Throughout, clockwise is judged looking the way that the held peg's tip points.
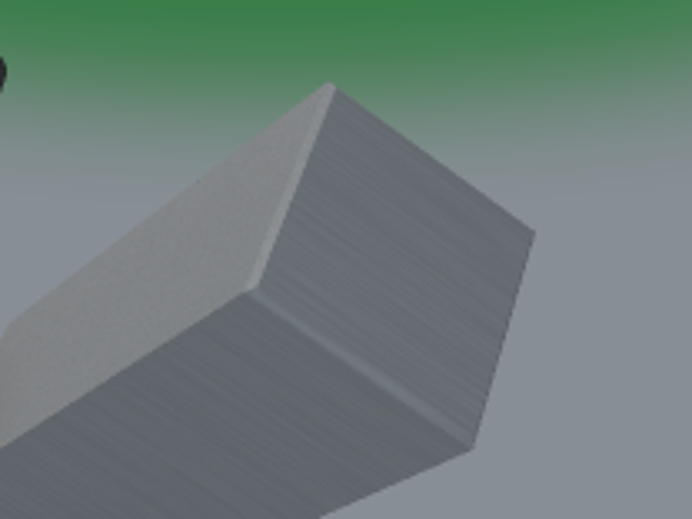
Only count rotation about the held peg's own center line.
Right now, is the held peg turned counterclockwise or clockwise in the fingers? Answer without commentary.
counterclockwise
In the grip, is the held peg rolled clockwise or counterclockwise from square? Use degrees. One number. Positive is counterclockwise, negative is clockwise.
17
